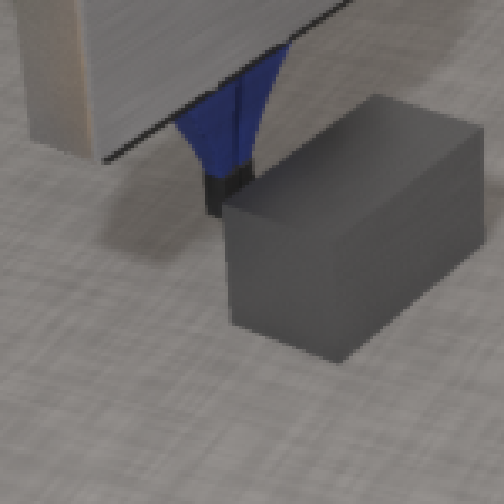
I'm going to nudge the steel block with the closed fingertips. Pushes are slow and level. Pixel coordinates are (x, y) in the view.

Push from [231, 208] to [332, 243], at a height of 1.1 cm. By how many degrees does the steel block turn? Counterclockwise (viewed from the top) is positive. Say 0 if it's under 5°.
0
